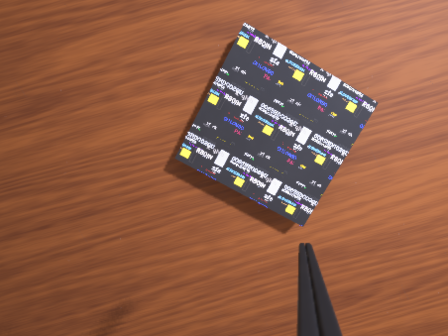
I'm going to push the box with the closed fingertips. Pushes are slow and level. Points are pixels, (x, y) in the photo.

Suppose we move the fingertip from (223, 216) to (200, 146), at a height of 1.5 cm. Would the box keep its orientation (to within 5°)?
No
